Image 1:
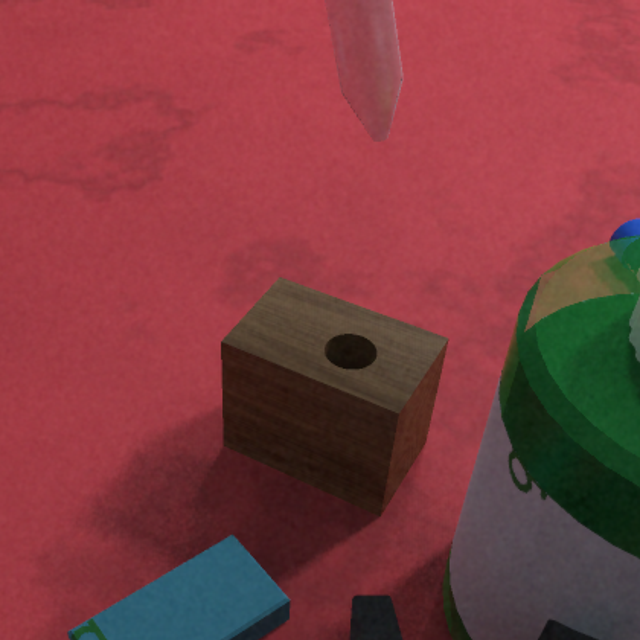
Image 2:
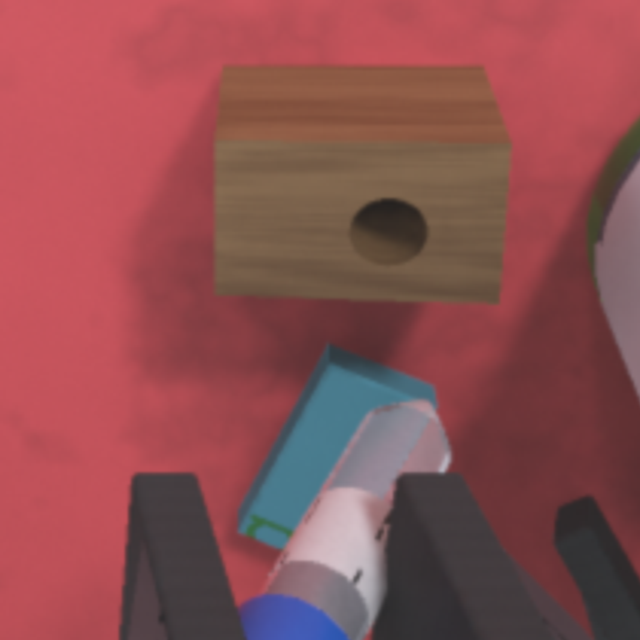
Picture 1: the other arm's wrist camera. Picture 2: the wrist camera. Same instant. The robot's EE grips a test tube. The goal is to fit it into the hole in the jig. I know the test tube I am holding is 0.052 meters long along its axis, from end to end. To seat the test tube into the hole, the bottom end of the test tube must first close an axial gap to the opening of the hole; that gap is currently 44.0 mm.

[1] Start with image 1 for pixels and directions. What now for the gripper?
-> Swing the test tube's rear end 15.4 degrees right and 9.4 degrees towards the camera, pivoting on its leading end. Move the test tube 0.8 mm left. Then guide it straight in.
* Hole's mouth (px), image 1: (350, 351)
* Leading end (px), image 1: (380, 138)
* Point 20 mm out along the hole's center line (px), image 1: (360, 265)
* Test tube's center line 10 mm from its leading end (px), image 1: (369, 72)
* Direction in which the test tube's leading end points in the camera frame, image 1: [0.25, 0.80, 0.55]
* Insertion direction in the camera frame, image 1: [0.01, 0.69, 0.73]
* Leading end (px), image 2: (422, 409)
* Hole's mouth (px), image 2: (388, 232)
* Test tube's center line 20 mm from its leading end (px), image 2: (372, 502)
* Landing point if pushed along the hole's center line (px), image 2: (395, 232)
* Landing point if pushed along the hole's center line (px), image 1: (354, 353)
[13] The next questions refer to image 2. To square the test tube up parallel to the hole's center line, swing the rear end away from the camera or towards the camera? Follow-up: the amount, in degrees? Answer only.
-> 6.0 degrees away
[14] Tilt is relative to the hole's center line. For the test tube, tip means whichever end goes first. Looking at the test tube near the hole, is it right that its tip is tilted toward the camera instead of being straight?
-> No
